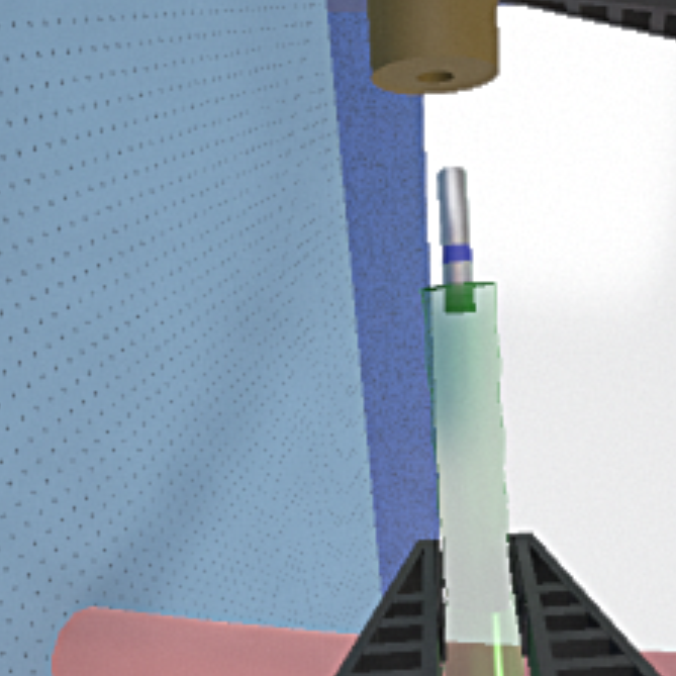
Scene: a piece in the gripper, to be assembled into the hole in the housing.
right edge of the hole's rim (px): (454, 76)
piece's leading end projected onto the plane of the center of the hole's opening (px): (448, 72)
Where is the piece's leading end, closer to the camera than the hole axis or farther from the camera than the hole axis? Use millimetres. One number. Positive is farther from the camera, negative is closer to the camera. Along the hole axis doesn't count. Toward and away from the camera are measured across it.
-1.6
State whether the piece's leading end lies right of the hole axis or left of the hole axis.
right
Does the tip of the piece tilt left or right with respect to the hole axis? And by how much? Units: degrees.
2 deg left
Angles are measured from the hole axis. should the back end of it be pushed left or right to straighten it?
left
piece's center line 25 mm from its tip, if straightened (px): (458, 392)
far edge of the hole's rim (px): (435, 82)
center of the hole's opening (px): (435, 77)
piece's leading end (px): (451, 168)
